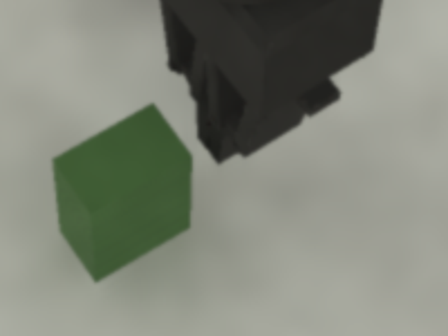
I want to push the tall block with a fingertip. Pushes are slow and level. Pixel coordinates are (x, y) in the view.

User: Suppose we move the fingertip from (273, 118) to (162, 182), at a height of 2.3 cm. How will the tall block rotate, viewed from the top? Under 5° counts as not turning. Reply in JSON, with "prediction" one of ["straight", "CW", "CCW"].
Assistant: {"prediction": "straight"}
